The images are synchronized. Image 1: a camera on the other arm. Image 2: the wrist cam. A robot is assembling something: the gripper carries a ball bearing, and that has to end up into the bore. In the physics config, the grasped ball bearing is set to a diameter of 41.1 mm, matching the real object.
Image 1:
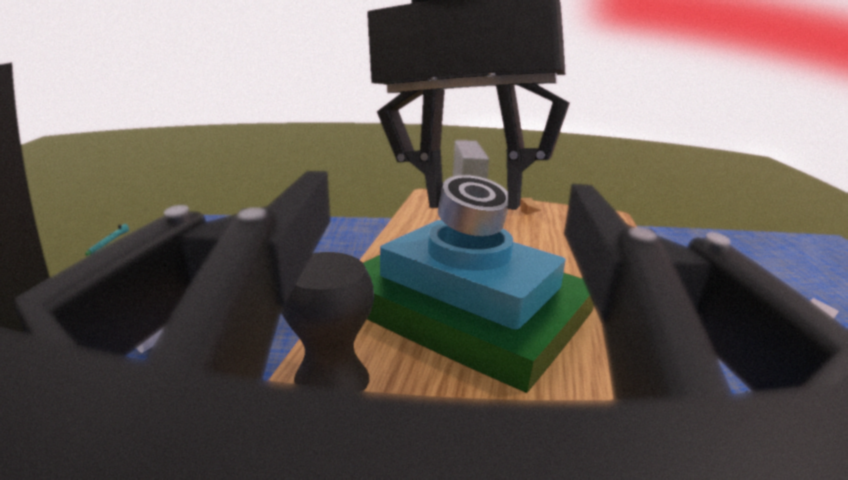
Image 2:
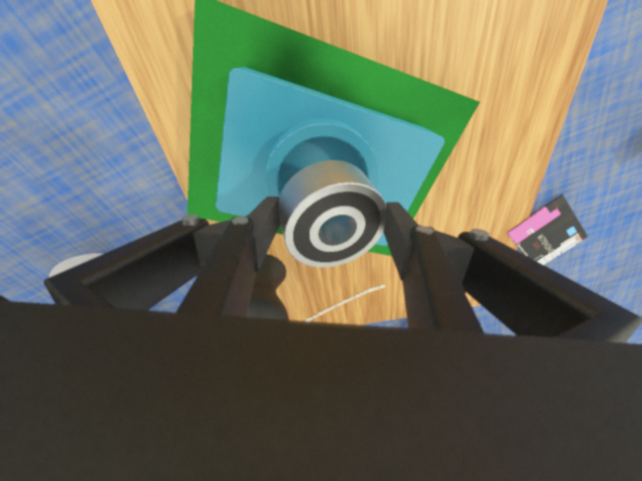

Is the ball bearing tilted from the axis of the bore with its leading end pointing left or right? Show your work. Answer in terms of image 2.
Leading end at [325, 205]
10 mm back along its center line: [332, 219]
If it were straight, that would be at [328, 216]
The difference has a component of 3.5 px right
At about 2.51 px/mm, that's 3.5 / 2.51 = 1.4 mm
Its rear end leans asin(1.4 / 10) = 8° that way, so its leading end points left
Answer: Left
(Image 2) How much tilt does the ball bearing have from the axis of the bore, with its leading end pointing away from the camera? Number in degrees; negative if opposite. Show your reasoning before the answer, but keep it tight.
If it were straight, the ball bearing would be seen about 28° from end-on
It's seen about 39° from end-on
Its rear end leans 39 - 28 = 11° farther from the camera, so its leading end points closer to the camera
Answer: -11
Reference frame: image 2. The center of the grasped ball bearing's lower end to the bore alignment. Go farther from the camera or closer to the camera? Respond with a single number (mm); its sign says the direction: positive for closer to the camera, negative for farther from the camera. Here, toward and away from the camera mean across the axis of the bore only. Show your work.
Image 2: leading end at [325, 205], bore at [322, 184]
Image 1: leading end at [471, 216], bore at [471, 235]
Let g be the gap along the axis, d the offset away from image 2's camera, and s the offset to the right in image 2
s ≈ -1.0 mm
In image 2 it looks 8.8 mm out along the axis: 0.4 g + 0.92 d + 0.01 s = 8.8
In image 1 it looks 11.2 mm out along the axis: 0.93 g - 0.38 d = 11.2
Solving: g = 13.5 mm, d = 3.7 mm
Answer: 3.7
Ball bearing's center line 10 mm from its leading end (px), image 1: [474, 202]
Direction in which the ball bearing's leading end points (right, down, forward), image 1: [-0.16, 0.82, 0.55]
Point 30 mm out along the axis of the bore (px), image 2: [330, 216]
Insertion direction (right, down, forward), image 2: [-0.08, -0.55, 0.83]
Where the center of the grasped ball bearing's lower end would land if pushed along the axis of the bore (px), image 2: [322, 191]
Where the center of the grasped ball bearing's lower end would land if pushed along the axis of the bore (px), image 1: [469, 237]
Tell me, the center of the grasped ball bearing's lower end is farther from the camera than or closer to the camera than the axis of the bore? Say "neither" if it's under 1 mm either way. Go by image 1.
Closer
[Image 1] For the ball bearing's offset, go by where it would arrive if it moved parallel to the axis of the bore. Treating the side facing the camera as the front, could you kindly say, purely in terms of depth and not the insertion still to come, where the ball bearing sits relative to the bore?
In front of it
